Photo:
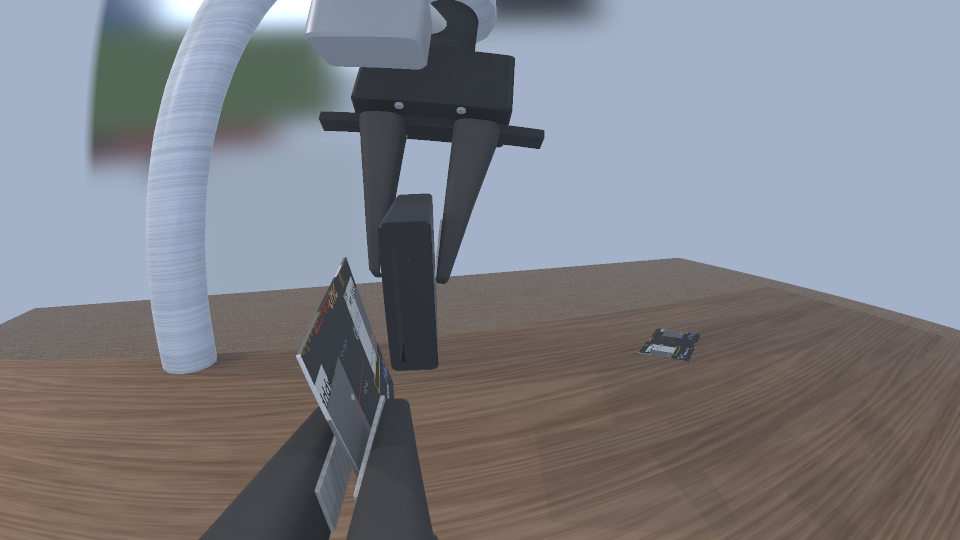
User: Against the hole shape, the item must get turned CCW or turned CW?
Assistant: CW
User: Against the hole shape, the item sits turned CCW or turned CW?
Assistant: CCW
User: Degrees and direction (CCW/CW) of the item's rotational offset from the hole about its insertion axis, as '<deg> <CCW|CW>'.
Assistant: 13.7 CCW
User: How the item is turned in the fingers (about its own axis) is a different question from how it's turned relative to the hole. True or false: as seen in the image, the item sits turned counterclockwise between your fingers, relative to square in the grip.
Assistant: True
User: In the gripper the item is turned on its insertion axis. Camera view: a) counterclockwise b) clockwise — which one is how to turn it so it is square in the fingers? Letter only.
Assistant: b
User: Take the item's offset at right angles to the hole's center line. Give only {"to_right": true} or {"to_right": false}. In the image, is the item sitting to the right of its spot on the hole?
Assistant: {"to_right": false}
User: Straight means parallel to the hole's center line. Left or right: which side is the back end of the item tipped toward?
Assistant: Right
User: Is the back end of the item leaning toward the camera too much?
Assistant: Yes
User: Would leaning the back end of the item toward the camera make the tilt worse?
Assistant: Yes
